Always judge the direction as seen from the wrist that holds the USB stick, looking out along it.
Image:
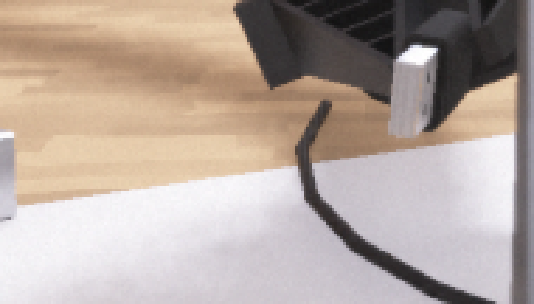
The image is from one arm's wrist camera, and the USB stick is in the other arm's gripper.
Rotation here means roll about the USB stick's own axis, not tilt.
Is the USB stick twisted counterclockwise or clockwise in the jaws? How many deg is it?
Counterclockwise, 30 degrees
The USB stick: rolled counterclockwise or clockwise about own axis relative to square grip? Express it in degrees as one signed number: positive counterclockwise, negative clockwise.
30
